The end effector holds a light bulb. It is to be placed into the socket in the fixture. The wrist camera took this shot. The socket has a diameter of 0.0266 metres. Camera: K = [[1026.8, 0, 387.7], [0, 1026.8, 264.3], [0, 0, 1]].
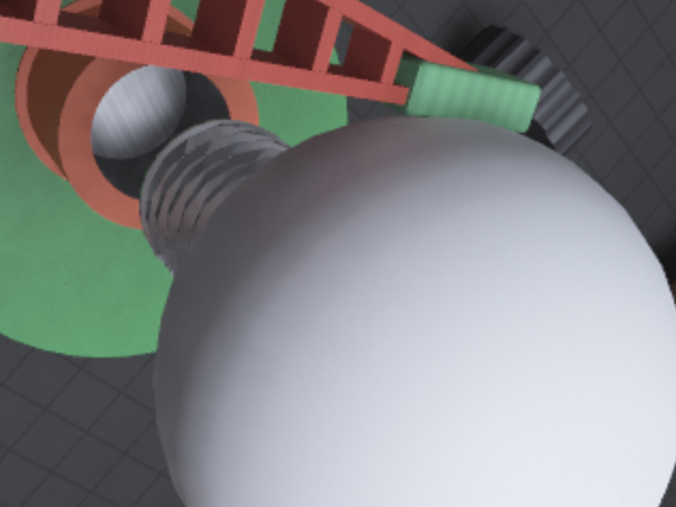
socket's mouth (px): [163, 134]
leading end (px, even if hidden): [217, 197]
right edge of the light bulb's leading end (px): [287, 182]
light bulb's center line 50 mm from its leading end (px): [378, 339]
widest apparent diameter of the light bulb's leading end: 154 px
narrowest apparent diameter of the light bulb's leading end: 135 px
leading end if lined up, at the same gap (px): [240, 206]
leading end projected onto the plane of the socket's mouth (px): [143, 125]
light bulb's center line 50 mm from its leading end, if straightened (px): [371, 346]
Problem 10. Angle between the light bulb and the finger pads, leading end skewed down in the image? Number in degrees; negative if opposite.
1
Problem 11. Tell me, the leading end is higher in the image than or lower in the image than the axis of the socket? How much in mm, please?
higher, 2.4 mm
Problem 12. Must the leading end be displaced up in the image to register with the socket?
no
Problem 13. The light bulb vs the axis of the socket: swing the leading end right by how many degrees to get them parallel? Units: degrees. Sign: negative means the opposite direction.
1
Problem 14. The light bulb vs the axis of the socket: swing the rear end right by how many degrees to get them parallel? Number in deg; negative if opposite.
-1
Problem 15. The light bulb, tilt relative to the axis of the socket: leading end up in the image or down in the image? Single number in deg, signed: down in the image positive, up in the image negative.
1
